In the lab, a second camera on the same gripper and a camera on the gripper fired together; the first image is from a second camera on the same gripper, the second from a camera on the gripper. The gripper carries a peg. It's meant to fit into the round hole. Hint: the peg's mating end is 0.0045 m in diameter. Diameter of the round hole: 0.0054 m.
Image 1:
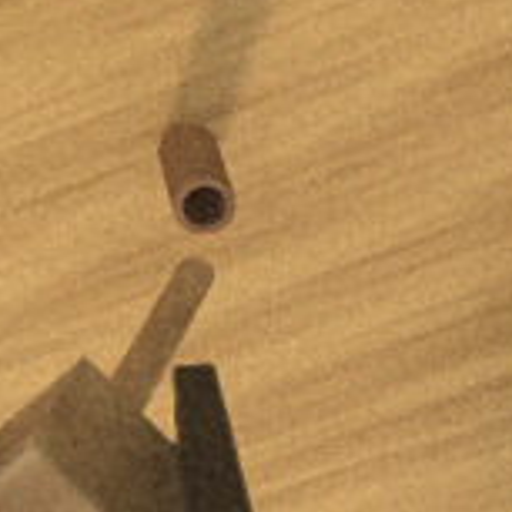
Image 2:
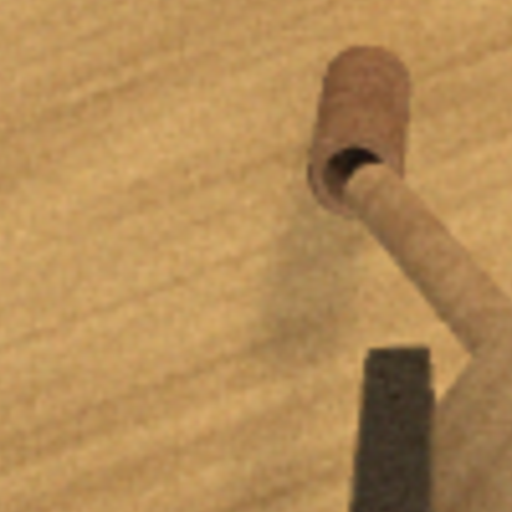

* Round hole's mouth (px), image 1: [204, 206]
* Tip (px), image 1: [195, 273]
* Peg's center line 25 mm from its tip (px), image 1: [138, 374]
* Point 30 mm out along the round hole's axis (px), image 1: [235, 310]
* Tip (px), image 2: [373, 190]
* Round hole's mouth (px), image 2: [355, 176]
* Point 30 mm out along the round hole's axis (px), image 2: [332, 345]
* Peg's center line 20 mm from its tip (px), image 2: [455, 286]
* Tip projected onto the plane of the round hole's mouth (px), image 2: [380, 133]
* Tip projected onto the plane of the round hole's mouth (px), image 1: [185, 235]

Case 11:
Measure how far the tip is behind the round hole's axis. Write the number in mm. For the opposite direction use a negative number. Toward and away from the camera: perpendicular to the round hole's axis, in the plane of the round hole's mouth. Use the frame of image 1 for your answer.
3

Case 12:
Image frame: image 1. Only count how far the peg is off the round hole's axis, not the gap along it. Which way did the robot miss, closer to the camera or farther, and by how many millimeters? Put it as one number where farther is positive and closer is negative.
+3 mm

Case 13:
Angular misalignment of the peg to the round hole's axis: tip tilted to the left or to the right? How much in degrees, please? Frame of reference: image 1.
20 degrees right

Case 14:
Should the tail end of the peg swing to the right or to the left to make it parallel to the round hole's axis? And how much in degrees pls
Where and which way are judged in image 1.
20 degrees right

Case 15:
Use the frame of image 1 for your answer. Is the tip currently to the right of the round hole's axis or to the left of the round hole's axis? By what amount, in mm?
3 mm left
